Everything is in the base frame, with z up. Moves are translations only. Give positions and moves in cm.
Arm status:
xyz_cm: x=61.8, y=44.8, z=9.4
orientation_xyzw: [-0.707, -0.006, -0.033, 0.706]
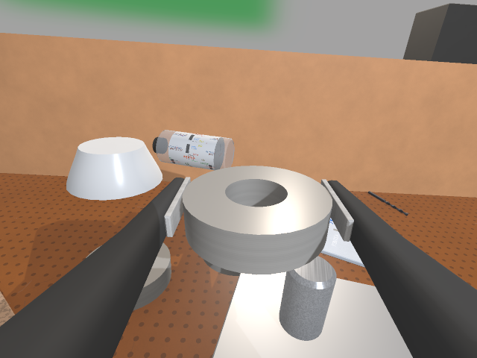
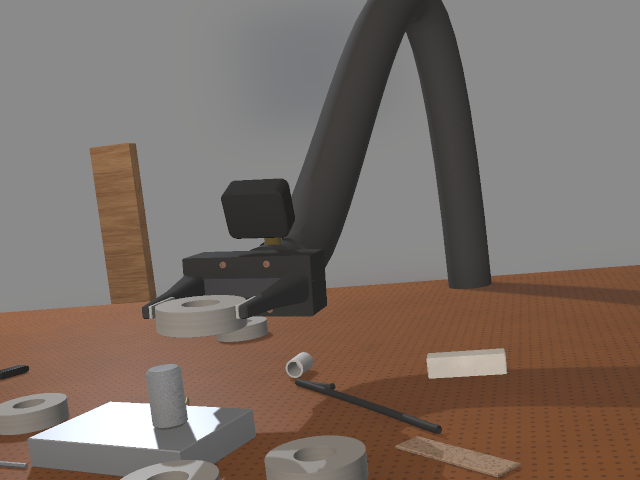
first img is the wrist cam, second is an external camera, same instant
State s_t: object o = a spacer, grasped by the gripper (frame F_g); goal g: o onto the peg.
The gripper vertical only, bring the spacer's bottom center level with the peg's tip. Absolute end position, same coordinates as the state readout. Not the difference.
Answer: x=61.8, y=44.8, z=7.0
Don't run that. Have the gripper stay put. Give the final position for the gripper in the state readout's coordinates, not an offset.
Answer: x=61.8, y=44.8, z=9.4
